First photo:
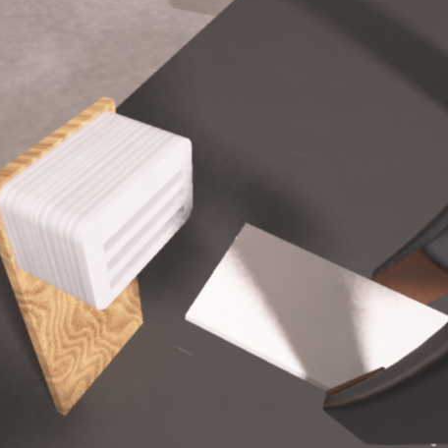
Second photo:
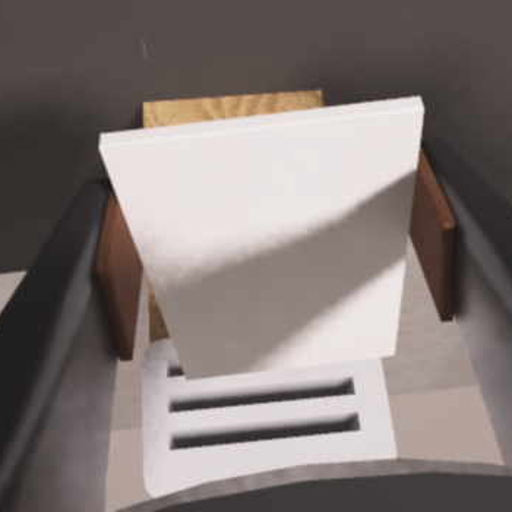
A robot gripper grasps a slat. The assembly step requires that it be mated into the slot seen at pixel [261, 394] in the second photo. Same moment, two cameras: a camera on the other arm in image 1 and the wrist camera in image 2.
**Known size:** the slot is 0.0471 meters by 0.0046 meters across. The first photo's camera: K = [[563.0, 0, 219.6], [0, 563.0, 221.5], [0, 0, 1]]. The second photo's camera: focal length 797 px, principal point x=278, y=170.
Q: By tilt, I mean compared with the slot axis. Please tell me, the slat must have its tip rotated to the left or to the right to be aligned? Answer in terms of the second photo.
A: To the left.

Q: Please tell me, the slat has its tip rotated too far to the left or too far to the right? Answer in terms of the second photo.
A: Too far to the right.

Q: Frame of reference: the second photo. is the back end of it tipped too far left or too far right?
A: left

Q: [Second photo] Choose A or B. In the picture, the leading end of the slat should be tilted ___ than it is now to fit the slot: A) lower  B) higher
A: B

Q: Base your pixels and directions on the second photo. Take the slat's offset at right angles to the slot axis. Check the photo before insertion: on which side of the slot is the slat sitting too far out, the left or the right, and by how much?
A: The right, 5.8 mm

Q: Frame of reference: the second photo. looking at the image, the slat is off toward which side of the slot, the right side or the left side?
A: the right side

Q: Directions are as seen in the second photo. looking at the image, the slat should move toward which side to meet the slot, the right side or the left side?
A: the left side

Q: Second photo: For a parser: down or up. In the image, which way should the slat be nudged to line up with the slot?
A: up

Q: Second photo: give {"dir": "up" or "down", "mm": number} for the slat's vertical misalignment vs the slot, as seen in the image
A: {"dir": "down", "mm": 1.2}
